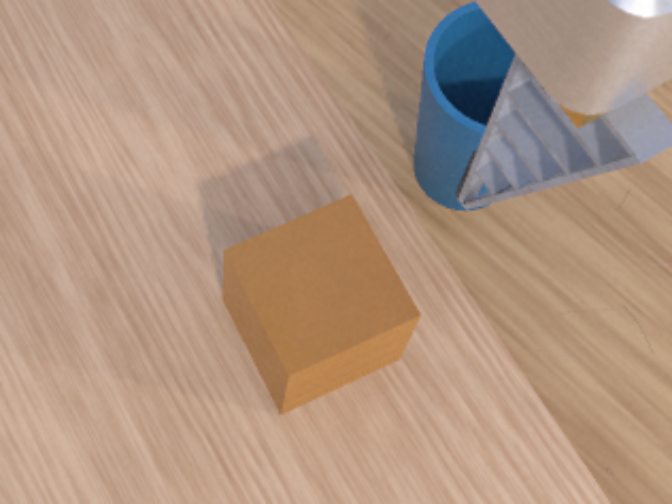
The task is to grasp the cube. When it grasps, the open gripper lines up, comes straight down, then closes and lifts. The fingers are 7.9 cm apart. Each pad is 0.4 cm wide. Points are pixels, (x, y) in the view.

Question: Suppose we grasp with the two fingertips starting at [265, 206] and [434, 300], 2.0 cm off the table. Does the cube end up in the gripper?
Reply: No.
